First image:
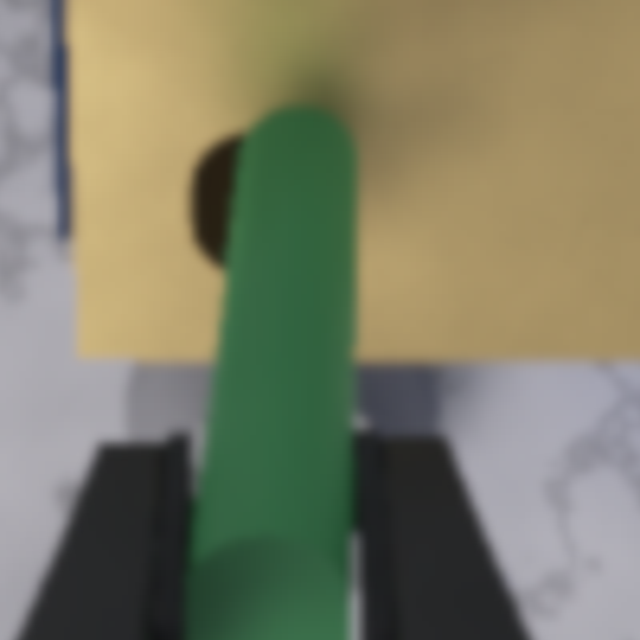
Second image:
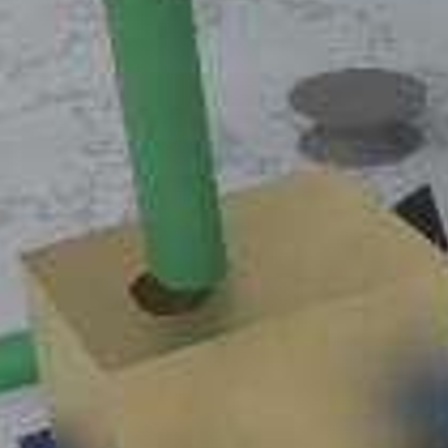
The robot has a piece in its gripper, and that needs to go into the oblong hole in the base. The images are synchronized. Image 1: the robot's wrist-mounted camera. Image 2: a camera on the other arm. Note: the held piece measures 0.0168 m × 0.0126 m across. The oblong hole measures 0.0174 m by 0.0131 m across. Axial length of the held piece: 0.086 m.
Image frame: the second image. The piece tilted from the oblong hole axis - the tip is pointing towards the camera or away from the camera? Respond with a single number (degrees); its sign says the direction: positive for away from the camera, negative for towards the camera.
1
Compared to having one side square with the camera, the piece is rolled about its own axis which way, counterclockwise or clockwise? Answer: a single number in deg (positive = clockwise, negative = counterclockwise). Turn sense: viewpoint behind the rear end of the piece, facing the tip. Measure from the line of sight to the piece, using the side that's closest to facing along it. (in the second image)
-20
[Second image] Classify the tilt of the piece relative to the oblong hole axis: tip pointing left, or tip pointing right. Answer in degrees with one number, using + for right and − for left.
2
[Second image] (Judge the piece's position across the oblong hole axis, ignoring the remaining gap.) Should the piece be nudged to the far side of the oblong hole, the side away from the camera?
No
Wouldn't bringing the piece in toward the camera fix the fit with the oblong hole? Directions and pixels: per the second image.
Yes
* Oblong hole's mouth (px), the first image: [251, 205]
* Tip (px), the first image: [299, 178]
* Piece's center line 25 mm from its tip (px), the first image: [292, 280]
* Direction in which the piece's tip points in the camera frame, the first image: [0.06, -0.35, 0.93]
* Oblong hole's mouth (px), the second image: [170, 291]
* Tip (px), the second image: [187, 266]
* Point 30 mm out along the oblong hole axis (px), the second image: [151, 135]
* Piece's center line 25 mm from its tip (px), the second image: [168, 140]
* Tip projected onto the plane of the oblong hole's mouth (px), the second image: [188, 273]
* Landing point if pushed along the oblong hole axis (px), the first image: [299, 173]
